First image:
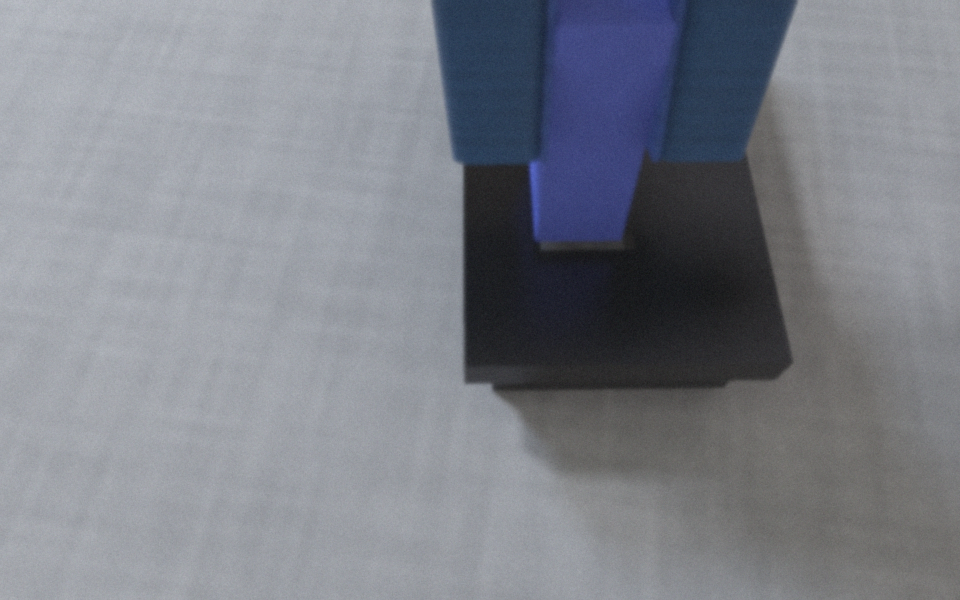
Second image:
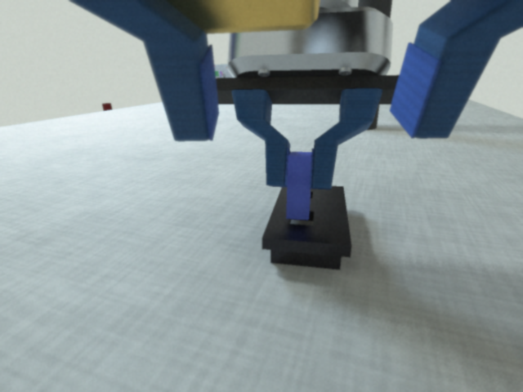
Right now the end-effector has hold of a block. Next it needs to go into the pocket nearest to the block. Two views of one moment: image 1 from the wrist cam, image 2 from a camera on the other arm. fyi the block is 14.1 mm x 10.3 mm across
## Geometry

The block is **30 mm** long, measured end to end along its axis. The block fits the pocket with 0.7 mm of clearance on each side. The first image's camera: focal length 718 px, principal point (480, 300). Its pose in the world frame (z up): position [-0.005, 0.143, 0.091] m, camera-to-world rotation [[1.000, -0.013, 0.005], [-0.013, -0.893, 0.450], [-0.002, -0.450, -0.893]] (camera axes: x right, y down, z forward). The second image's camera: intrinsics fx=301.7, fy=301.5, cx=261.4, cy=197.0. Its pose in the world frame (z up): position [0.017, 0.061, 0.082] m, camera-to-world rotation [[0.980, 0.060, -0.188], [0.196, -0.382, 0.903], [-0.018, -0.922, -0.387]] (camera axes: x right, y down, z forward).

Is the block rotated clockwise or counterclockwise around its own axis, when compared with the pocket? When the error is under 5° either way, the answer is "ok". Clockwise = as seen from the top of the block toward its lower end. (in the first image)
ok
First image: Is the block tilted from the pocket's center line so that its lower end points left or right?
Right
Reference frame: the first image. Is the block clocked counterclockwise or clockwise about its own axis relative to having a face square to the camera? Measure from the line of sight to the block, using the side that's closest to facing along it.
Counterclockwise
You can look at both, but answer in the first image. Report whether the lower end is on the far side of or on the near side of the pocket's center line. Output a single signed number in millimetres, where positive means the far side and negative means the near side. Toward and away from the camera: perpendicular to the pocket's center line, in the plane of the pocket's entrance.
-1.7
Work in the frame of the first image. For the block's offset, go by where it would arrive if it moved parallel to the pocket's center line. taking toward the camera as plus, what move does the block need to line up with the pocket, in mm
-1.7 mm
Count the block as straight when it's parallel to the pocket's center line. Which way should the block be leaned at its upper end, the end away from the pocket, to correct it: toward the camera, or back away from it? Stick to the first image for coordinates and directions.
Toward the camera
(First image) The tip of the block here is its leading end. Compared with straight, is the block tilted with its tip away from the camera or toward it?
It's tilted with its tip toward the camera.
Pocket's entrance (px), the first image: (583, 197)
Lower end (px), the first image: (573, 198)
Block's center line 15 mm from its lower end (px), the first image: (587, 106)
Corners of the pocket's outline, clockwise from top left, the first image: (535, 150), (622, 149), (635, 248), (541, 250)
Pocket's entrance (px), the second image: (301, 217)
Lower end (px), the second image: (298, 214)
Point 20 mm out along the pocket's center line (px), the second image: (303, 179)
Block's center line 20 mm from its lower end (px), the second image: (299, 175)
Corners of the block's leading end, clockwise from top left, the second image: (289, 209), (309, 210), (308, 220), (286, 218)
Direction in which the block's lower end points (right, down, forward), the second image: [-0.01, 0.96, 0.28]
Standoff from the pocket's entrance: 1.9 mm
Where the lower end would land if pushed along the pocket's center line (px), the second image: (298, 218)
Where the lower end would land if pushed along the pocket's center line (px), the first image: (571, 206)
